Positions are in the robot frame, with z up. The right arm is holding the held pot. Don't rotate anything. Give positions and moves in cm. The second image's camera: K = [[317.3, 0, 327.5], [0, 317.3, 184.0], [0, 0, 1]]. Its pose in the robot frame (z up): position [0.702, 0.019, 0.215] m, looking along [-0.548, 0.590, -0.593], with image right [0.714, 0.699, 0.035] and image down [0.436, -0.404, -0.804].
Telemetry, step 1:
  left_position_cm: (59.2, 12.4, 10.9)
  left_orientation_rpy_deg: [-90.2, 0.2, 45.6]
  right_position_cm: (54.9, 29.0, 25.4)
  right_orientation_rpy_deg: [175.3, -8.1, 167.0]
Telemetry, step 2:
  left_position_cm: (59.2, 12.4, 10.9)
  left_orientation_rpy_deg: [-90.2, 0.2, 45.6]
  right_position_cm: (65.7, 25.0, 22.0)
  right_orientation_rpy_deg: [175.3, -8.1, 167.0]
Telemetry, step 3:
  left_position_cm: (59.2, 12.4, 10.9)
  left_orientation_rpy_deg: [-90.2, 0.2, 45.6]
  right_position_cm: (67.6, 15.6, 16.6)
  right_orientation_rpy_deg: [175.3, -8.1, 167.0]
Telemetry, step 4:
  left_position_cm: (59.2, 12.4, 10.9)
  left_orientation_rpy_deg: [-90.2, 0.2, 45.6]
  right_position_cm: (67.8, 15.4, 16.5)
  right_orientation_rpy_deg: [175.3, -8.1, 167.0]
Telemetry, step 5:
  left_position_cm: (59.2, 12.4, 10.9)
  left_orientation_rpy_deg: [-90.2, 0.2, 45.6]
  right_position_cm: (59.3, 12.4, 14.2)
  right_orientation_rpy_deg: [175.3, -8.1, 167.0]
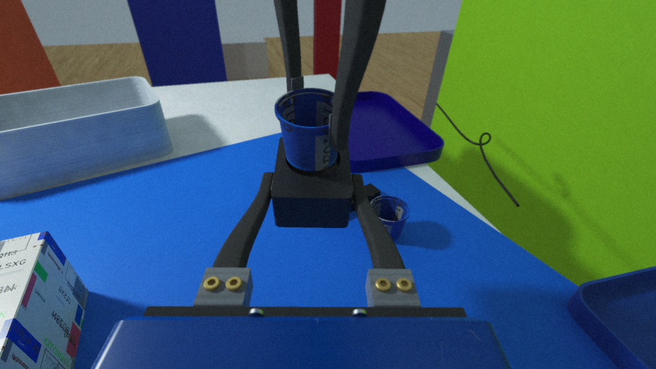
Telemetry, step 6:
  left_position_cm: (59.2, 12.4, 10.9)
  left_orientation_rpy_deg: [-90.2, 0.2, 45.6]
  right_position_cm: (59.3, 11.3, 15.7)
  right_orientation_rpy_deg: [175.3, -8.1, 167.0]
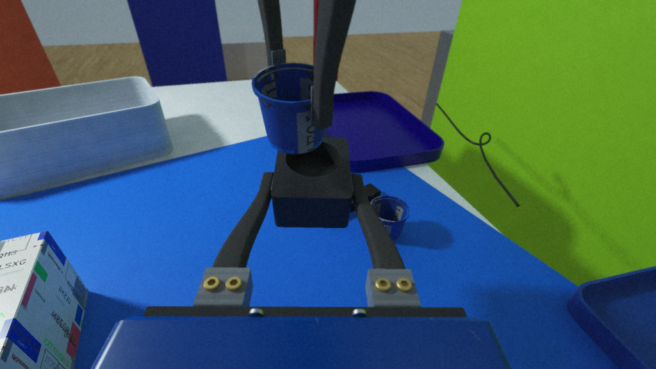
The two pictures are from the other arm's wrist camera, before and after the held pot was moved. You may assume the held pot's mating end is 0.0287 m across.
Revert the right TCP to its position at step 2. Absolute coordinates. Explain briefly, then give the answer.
Now at (59.3, 11.3, 15.7)
Move by (6.4, 13.7, 6.3)
x: 59.3 + 6.4 = 65.7
y: 11.3 + 13.7 = 25.0
z: 15.7 + 6.3 = 22.0
Answer: (65.7, 25.0, 22.0)
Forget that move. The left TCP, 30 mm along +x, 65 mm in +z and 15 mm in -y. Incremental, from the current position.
(3.0, -1.5, 6.5)
